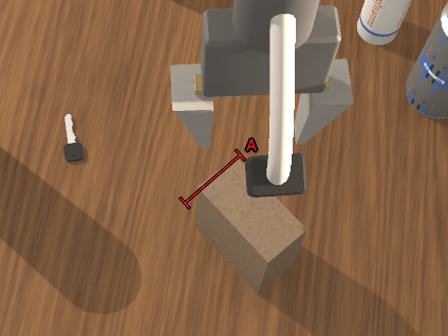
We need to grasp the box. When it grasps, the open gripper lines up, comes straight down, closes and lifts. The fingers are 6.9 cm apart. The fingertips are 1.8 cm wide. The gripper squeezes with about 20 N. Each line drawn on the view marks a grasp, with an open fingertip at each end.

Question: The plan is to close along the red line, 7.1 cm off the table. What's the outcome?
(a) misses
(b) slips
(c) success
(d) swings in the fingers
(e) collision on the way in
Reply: c
